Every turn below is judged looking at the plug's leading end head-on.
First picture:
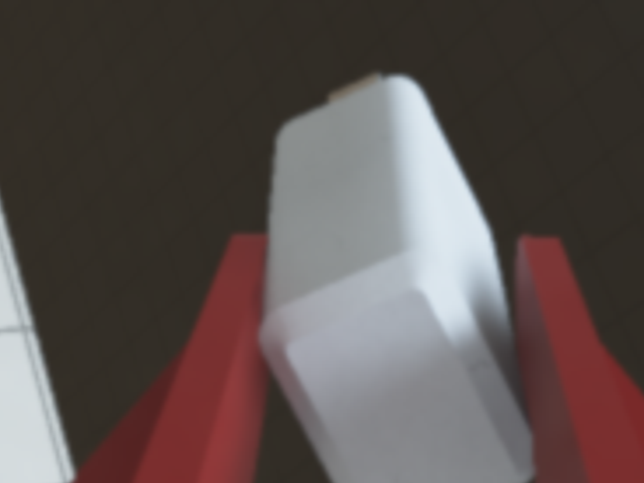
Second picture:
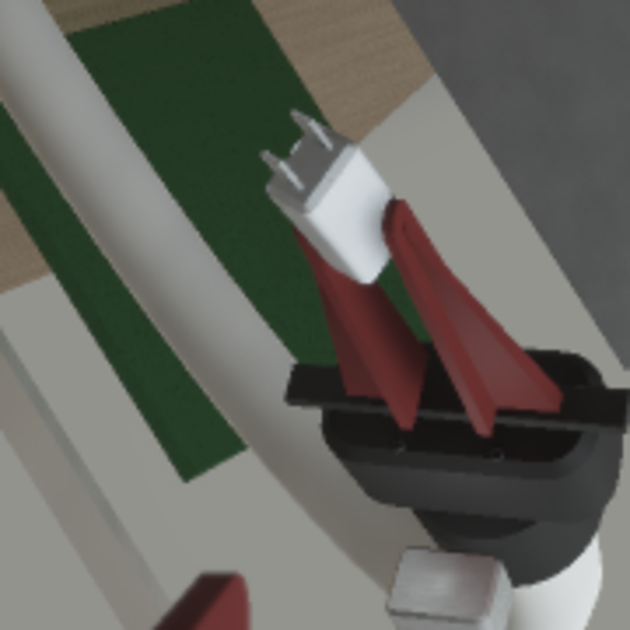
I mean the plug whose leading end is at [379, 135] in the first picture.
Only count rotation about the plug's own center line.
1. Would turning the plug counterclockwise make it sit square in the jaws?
Yes
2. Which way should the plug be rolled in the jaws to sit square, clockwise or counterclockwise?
Counterclockwise
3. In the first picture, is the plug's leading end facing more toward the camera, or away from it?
Away
